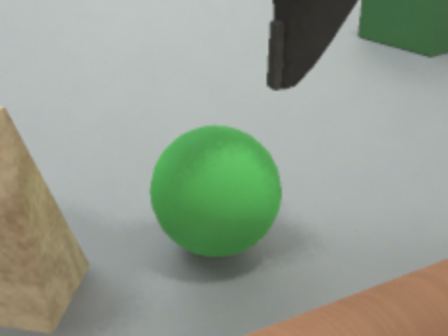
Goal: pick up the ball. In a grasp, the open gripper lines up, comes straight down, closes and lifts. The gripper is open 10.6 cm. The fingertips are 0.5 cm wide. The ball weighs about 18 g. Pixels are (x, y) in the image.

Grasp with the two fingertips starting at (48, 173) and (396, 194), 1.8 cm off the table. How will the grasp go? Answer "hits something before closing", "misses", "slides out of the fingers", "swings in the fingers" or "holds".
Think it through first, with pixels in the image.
Way in: clear.
The fingers overlap it by 2.0 cm from their tips.
Width at the pads: 3.7 cm
Once gripped, the pads press on it about 10° from head-on.
Weight: about 18 g
Center of mass: (215, 190), 0.6 cm horizontally from the middle of where it's gripped
The pads can hold that.
Answer: holds
